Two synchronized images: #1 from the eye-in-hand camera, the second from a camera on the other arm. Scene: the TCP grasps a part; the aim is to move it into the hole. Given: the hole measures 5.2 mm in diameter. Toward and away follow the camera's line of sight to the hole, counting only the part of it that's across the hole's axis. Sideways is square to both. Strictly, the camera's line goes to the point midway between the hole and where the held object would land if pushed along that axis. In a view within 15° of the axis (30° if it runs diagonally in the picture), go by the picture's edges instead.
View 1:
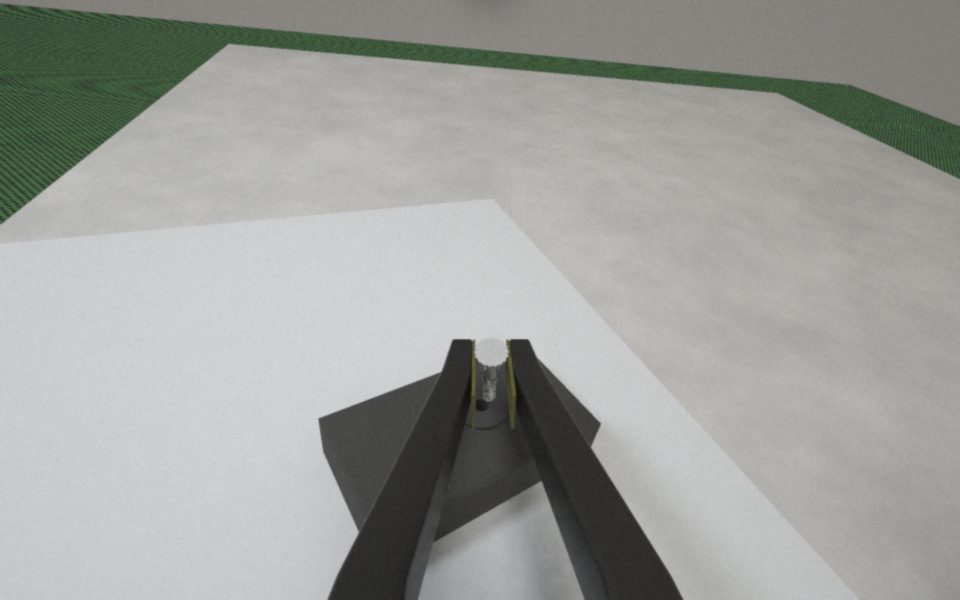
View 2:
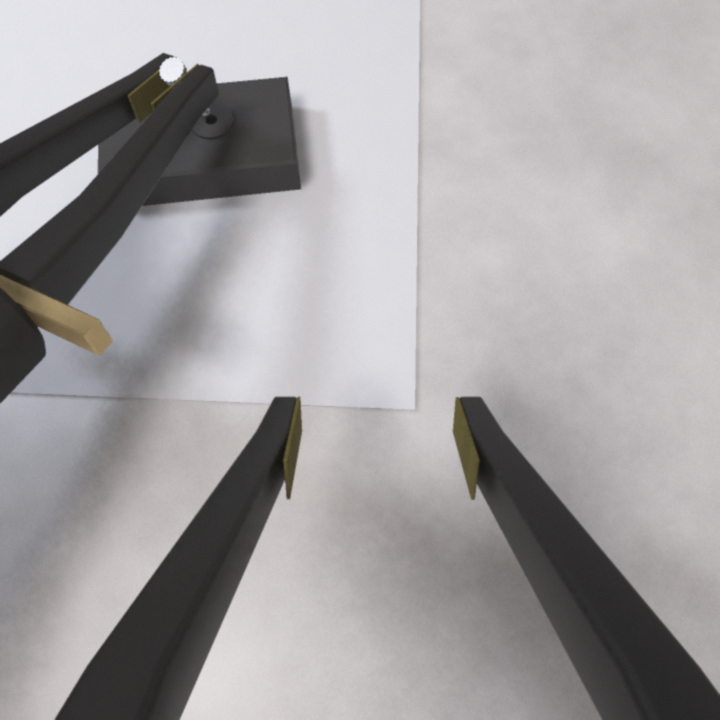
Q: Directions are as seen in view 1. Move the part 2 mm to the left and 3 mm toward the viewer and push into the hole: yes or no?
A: No. That move goes the wrong way. Tilt the part's tail end 4° to the right and 15° away from the viewer, pivoting on its tip. Shift the part 2 mm to the left and 3 mm away from the viewer. Then slide it straight in.
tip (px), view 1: (489, 395)
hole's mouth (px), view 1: (480, 404)
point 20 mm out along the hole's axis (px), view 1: (488, 363)
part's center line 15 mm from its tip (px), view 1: (490, 372)
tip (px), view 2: (206, 111)
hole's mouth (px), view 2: (211, 119)
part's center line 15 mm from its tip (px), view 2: (187, 89)
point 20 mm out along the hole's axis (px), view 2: (198, 82)
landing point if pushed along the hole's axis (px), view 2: (211, 125)
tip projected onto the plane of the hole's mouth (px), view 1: (486, 411)
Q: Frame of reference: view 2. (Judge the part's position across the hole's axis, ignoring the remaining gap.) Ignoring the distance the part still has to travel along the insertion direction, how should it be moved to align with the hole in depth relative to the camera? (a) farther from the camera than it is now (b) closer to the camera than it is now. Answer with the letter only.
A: a
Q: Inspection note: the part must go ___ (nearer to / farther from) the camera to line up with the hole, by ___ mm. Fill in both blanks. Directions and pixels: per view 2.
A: Farther from, 3 mm
